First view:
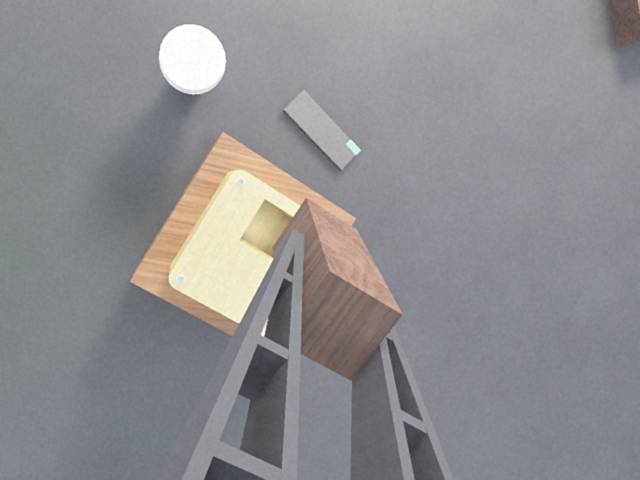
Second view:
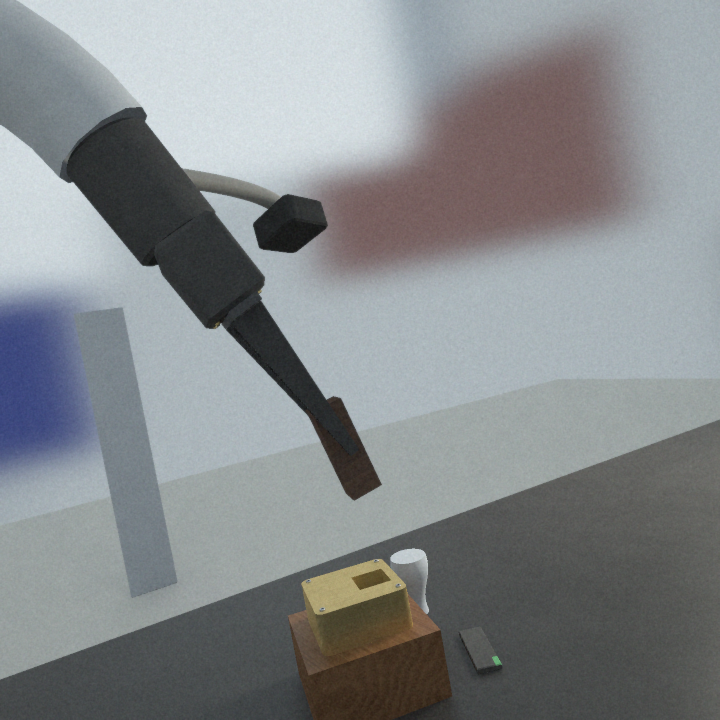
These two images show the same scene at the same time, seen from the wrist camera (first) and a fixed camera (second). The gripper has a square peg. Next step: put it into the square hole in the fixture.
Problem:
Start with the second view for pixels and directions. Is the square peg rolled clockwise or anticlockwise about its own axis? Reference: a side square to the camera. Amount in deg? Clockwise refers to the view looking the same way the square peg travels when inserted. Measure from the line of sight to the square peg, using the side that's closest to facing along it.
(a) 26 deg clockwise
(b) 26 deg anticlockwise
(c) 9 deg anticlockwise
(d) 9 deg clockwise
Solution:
c

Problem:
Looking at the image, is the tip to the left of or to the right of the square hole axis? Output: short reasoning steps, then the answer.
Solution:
Tip at [363, 489], square hole at [370, 578]
Gap along the axis ≈ 66.4 mm
Pushed straight in, it lands at [379, 577]
Its miss has a component of 9.0 px to the right
Scale that way ≈ 1.36 px/mm
Offset = 9.0 / 1.36 = 6.6 mm
=> Right

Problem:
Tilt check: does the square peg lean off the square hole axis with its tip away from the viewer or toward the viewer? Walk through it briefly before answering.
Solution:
If it were straight, the square peg would be seen about 75° from end-on
It's seen about 71° from end-on
Its rear end leans 75 - 71 = 4° toward the viewer, so its tip points away from the viewer
=> Away
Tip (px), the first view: [314, 238]
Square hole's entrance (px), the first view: [272, 231]
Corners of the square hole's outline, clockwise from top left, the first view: [264, 198], [304, 223], [280, 264], [239, 240]
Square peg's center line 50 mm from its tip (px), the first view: [331, 295]
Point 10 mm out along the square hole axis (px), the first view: [275, 234]
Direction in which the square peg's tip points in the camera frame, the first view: [-0.11, -0.33, 0.94]
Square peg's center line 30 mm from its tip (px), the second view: [346, 453]
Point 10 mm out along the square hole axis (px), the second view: [368, 565]
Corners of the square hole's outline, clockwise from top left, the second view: [351, 577], [381, 568], [391, 580], [359, 590]
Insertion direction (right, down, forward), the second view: [0.18, 0.98, 0.05]
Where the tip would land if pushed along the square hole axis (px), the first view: [282, 223]

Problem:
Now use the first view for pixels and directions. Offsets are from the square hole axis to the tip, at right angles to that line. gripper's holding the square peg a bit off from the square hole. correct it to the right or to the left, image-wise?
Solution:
to the left
